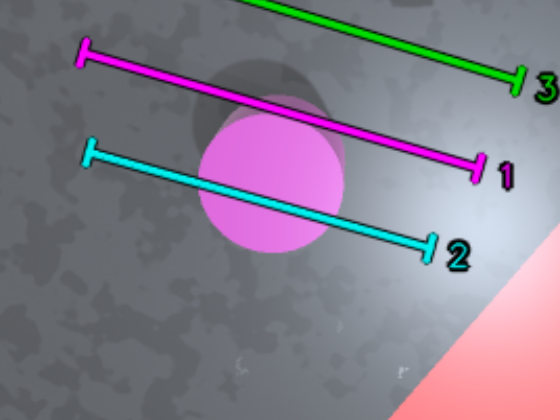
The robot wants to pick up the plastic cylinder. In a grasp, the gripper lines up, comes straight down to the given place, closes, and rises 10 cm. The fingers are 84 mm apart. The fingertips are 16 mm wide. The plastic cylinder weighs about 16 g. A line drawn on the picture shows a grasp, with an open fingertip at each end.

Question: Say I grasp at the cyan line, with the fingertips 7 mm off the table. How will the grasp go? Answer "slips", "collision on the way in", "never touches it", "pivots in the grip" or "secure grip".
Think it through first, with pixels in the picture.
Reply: Open fingertips: [89, 152] and [429, 248]
Way in: clear.
The fingers overlap it by 14 mm from their tips.
Width at the pads: 31 mm
Once gripped, the pads press on it about 5° from head-on.
Weight: about 16 g
Center of mass: [275, 171], 9 mm horizontally from the middle of where it's gripped
The pads can hold that.
Answer: secure grip
